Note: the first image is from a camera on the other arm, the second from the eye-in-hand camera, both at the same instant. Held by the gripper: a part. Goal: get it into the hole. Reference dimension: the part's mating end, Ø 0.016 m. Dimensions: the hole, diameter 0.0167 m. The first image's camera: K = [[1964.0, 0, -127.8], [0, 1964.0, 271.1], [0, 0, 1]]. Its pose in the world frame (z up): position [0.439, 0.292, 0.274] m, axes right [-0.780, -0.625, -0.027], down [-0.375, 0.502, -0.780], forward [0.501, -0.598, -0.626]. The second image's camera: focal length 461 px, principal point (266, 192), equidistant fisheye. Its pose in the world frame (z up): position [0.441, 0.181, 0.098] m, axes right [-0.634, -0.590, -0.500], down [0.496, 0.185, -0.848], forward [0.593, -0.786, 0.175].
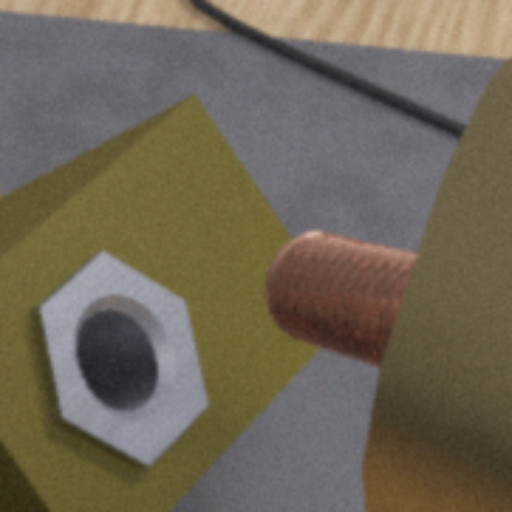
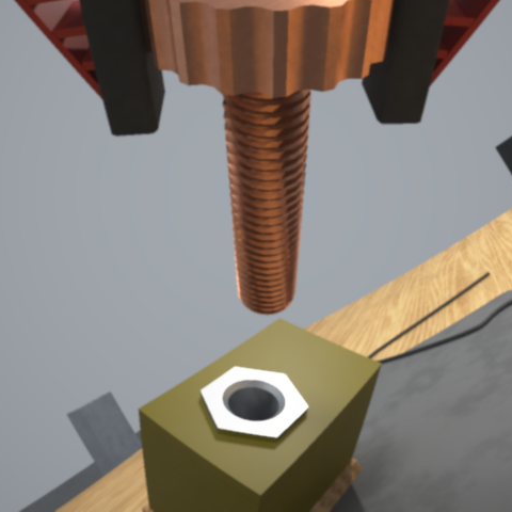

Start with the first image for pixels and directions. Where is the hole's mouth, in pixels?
(126, 357)

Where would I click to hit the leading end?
(311, 285)

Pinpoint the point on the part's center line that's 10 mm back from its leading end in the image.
(349, 296)

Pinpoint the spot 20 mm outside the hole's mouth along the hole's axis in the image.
(211, 324)

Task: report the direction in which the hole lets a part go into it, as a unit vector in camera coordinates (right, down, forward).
[-0.53, 0.28, 0.80]

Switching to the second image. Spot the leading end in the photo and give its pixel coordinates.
(266, 291)

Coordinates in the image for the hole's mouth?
(254, 399)

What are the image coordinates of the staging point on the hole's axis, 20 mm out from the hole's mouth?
(259, 351)

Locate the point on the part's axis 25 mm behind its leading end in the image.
(266, 235)

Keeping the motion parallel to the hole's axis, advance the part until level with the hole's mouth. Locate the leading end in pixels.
(254, 399)

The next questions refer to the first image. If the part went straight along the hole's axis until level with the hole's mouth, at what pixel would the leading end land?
(126, 357)

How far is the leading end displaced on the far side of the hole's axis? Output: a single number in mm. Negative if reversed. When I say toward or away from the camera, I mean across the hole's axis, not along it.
0

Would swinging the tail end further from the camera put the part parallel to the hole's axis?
Yes

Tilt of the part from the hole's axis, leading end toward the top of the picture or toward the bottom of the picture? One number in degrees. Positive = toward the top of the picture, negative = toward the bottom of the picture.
19

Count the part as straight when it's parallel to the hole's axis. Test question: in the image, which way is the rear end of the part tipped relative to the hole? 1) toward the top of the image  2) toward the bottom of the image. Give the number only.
2

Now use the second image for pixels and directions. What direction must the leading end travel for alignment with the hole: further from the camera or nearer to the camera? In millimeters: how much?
0 mm

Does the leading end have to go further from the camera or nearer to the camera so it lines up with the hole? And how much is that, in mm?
0 mm
